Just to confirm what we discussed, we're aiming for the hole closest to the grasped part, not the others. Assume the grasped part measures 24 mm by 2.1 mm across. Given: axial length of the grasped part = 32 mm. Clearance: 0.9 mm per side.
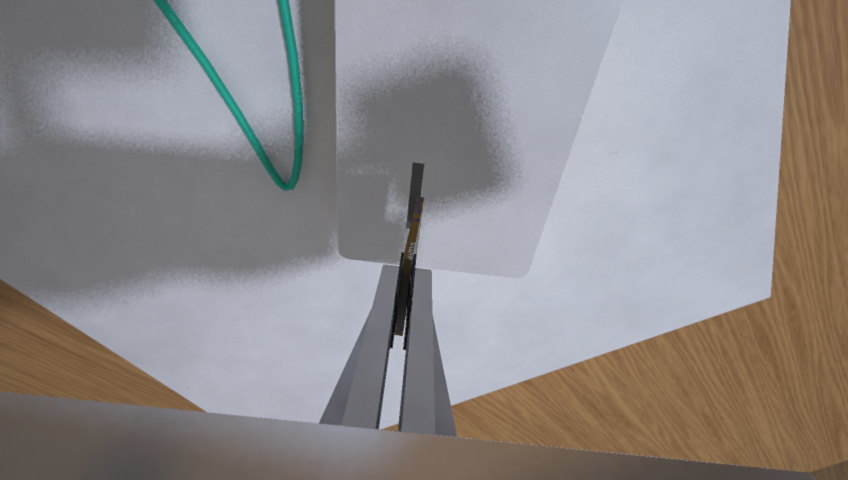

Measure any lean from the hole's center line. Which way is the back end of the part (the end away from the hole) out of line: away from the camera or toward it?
Toward it
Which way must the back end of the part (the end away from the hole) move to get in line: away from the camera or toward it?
Away from the camera
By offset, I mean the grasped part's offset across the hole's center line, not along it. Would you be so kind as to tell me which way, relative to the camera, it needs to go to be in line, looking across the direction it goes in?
Toward the camera
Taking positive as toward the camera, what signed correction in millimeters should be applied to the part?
+1 mm
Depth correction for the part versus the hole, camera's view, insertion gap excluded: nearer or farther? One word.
nearer
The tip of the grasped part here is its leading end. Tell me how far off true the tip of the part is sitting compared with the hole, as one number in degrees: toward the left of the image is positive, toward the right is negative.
-2.9°
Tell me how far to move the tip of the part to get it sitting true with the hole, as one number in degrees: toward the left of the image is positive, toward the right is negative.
2.9°
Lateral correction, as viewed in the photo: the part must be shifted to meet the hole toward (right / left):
Left
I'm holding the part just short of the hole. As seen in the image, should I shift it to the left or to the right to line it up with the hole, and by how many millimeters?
To the left, 2 mm
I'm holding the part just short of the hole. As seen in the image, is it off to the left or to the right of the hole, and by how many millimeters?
To the right, 2 mm
